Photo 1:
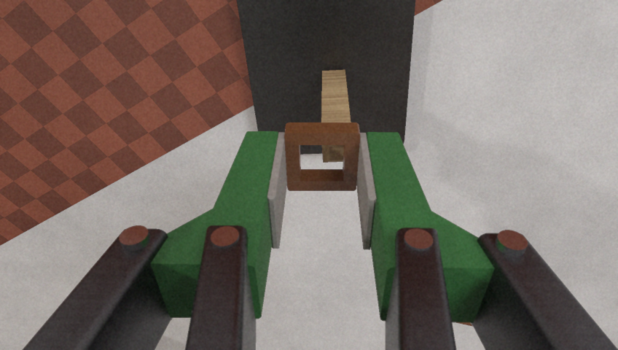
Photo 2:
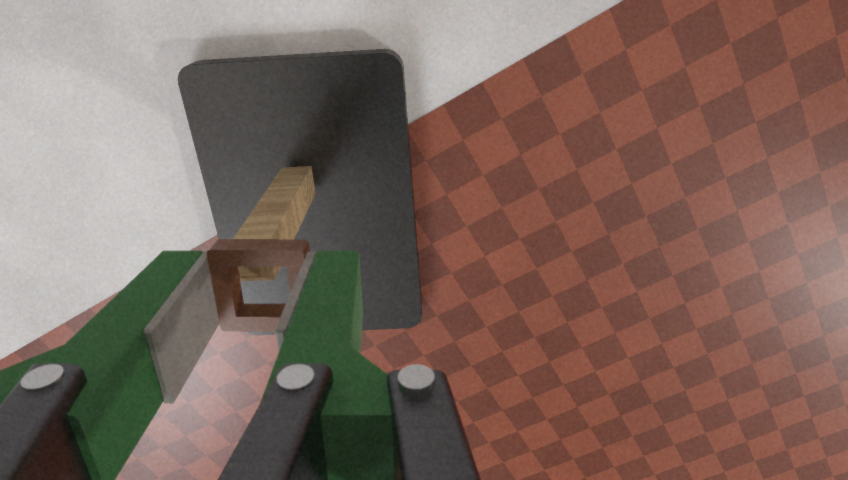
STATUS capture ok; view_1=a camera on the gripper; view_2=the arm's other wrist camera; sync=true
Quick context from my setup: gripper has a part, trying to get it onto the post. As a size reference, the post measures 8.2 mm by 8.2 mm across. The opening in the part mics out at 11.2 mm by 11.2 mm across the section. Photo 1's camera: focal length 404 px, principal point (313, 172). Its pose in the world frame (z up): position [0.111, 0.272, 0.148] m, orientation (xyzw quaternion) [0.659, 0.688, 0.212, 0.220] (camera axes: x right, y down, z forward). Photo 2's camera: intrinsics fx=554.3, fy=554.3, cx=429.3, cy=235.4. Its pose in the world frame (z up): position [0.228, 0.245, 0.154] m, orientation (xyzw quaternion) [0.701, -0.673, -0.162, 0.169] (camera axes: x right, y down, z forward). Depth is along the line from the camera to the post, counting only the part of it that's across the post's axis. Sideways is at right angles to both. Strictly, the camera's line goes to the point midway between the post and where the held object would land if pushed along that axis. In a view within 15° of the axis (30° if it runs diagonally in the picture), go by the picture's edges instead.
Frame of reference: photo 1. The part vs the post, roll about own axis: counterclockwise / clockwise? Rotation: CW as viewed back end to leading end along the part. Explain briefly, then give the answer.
Across its leading end, its midline runs from (287, 152) to (356, 152)
Matched to the post, that would run from (287, 153) to (356, 150)
So it's rolled about 3° clockwise
Answer: Clockwise
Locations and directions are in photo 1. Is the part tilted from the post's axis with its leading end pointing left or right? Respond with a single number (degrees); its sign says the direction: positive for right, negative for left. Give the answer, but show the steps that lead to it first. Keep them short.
Leading end at (321, 152)
10 mm back along its center line: (322, 176)
If it were straight, that would be at (321, 174)
The difference has a component of 0.6 px right
At about 4.15 px/mm, that's 0.6 / 4.15 = 0.1 mm
Its back end leans asin(0.1 / 10) = 1° that way, so its leading end points left
Answer: -1
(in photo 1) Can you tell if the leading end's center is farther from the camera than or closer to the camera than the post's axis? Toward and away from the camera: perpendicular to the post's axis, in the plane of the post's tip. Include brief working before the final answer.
Photo 1: leading end at (321, 152), post at (337, 153)
Photo 2: leading end at (267, 279), post at (248, 268)
Let g be the gap along the axis, d the offset away from photo 1's camera, and s the offset to the right in photo 1
s ≈ -4.1 mm
In photo 1 it looks -0.5 mm out along the axis: 0.54 g + 0.84 d + 0.03 s = -0.5
In photo 2 it looks 0.2 mm out along the axis: 0.57 g - 0.67 d + 0.47 s = 0.2
Solving: g = 1.8 mm, d = -1.6 mm
Answer: Closer
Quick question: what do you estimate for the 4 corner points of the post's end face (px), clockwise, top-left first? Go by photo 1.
(329, 147), (345, 146), (345, 159), (329, 160)
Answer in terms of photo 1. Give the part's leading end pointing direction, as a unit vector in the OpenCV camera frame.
[0.01, -0.61, 0.79]
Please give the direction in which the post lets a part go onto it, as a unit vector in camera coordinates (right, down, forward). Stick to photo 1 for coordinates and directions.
[0.02, -0.58, 0.81]
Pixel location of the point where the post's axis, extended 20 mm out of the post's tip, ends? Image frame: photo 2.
(214, 328)
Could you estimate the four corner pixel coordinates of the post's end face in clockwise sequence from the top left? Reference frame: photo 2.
(236, 260), (257, 258), (261, 277), (240, 278)
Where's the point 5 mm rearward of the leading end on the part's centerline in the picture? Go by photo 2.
(260, 292)
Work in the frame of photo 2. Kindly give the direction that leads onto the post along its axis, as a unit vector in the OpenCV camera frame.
[0.00, -0.46, 0.89]
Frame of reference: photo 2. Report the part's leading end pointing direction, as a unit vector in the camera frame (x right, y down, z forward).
[0.01, -0.42, 0.91]
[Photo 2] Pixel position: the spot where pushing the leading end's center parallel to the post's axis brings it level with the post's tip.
(270, 275)
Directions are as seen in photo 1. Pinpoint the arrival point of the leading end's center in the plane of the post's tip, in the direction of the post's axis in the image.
(321, 148)
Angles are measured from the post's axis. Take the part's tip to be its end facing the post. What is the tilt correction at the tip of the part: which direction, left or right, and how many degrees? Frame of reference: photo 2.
Left, 2°
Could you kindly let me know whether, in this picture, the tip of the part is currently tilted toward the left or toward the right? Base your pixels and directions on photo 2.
The tip is tilted toward the right.
